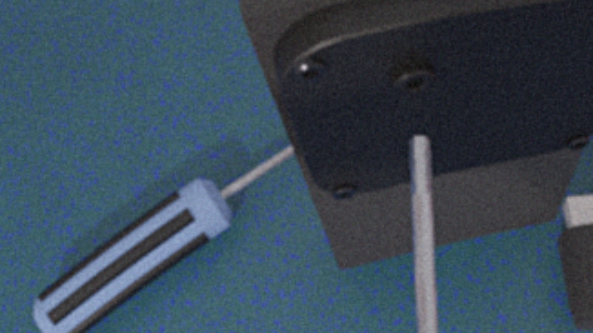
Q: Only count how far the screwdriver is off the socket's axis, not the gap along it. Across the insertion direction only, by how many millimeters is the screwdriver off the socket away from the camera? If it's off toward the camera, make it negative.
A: -2 mm

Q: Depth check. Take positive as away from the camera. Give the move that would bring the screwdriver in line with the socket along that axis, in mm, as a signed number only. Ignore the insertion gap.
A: +2

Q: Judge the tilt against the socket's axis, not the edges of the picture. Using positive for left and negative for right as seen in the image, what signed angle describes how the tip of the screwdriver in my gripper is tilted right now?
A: -12°

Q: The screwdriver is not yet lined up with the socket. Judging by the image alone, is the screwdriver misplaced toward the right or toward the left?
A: Toward the left

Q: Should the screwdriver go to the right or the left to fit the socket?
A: It should go to the right.

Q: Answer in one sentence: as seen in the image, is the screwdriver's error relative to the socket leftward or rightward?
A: Its error is leftward.
